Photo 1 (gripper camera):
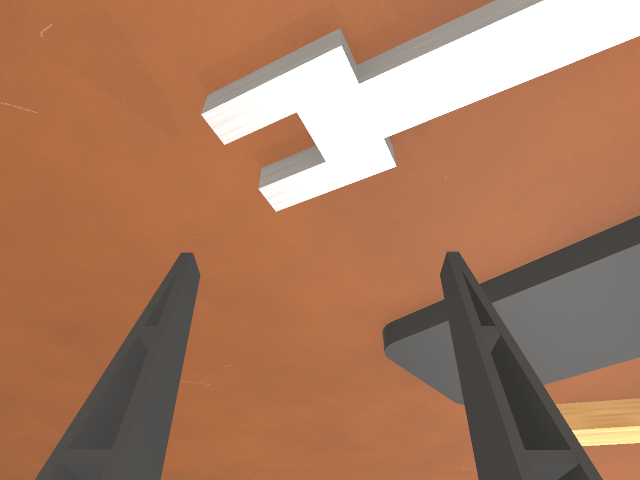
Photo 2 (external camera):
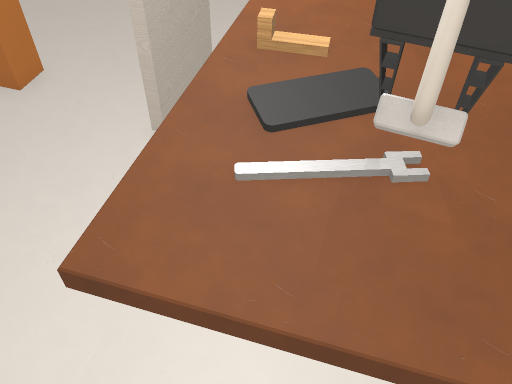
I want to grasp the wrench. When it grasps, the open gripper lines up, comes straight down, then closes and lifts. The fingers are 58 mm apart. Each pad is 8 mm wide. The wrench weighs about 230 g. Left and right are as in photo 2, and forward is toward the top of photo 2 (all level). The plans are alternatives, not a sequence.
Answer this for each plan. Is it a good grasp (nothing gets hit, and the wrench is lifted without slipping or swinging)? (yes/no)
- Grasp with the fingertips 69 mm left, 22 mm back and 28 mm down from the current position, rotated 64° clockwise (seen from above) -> yes
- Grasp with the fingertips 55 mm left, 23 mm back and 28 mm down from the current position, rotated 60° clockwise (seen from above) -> yes
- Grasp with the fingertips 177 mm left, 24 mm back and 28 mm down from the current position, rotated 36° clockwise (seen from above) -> no
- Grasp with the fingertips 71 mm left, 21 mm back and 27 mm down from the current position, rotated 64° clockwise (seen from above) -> yes
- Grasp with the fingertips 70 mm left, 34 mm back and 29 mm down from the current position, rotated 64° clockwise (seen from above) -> yes
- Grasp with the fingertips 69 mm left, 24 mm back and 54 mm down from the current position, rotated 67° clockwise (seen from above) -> no
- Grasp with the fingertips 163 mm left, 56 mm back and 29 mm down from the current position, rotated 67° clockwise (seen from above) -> no
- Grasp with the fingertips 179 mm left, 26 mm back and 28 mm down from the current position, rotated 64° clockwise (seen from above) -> no
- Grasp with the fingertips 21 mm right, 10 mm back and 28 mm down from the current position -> no
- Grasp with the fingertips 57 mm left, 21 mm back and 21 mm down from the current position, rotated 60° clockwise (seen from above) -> no
